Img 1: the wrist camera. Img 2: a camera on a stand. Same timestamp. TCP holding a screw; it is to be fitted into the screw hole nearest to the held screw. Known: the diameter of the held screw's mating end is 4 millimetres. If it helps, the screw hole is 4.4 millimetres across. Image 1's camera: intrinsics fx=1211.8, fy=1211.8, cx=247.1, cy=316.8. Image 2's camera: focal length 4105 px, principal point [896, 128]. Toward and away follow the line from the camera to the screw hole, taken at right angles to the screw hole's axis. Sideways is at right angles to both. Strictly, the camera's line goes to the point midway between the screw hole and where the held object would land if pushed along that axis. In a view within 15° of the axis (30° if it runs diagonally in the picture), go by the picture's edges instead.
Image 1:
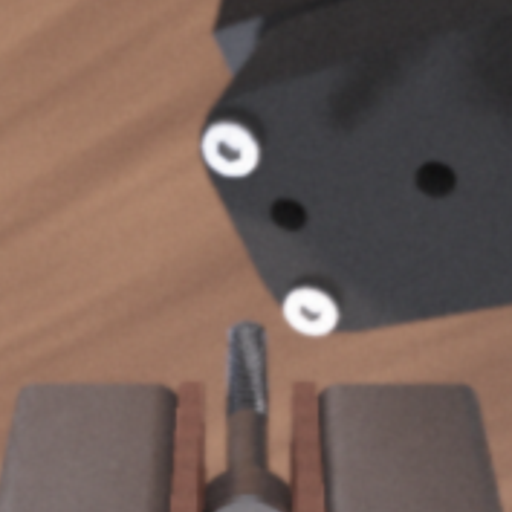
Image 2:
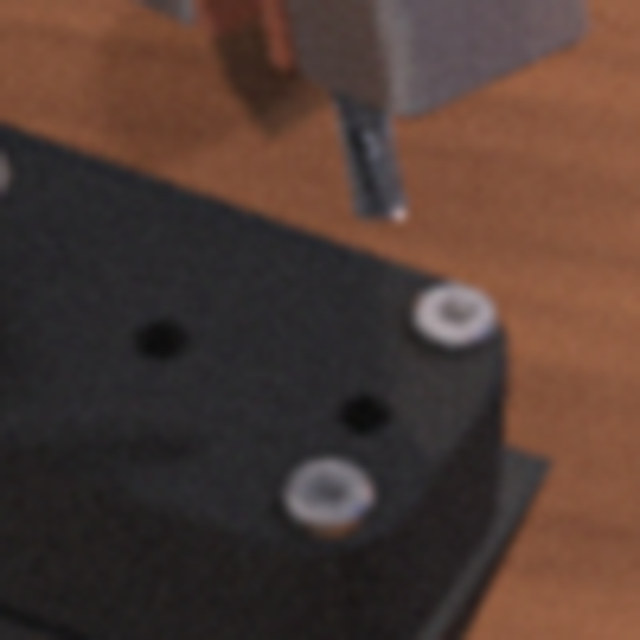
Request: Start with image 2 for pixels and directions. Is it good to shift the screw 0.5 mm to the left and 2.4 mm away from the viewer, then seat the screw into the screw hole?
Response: Not yet. That move goes the wrong way. Tilt the screw's rear end 11.7° to the right and 14.3° toward the viewer, pivoting on its tip. Move the screw 0.5 mm to the left and 2.4 mm toward the viewer. Then guide it straight in.
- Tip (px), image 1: [247, 334]
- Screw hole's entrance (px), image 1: [288, 214]
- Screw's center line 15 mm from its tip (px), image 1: [247, 441]
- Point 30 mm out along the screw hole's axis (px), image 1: [193, 389]
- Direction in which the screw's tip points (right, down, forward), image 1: [0.00, -0.63, 0.78]
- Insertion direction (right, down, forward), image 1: [0.32, -0.60, 0.74]
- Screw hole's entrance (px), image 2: [364, 414]
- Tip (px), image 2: [380, 210]
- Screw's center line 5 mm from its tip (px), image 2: [369, 150]
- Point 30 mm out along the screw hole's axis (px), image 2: [377, 115]
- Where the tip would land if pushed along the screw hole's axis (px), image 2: [372, 392]
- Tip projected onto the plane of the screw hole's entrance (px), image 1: [301, 231]
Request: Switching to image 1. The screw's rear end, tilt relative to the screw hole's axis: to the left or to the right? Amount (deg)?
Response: Right, 17.0°
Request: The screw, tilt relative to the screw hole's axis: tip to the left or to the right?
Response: Left
